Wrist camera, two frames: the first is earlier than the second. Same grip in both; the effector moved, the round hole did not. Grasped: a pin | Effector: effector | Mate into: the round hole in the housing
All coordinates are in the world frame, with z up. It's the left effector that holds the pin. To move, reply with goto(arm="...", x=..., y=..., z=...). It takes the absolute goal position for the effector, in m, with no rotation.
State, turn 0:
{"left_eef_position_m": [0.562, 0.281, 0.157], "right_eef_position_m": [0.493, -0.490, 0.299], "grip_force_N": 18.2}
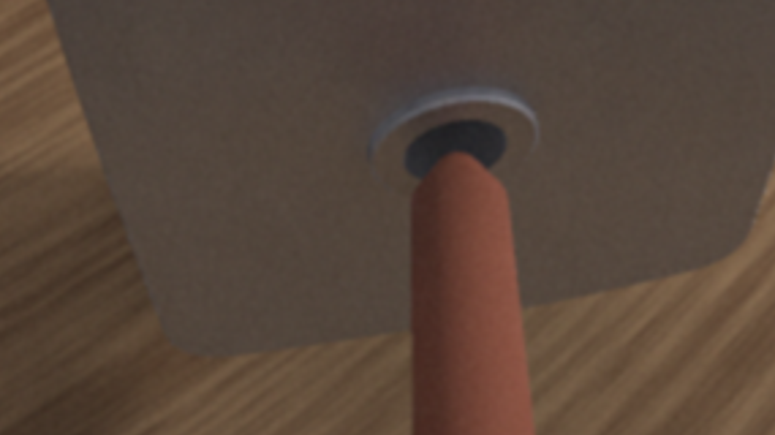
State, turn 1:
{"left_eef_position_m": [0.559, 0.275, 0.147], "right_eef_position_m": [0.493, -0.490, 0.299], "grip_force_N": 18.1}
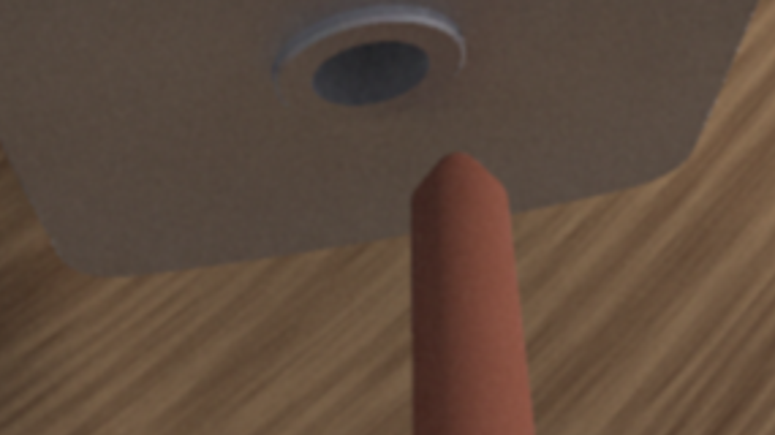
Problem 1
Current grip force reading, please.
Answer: 18.1 N

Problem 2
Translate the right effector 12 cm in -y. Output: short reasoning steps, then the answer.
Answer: Now at [0.493, -0.490, 0.299]
Move by [0.000, -0.120, 0.000]
x: 0.493 + 0.000 = 0.493
y: -0.490 - 0.120 = -0.610
z: 0.299 + 0.000 = 0.299
=> goto(arm="right", x=0.493, y=-0.610, z=0.299)
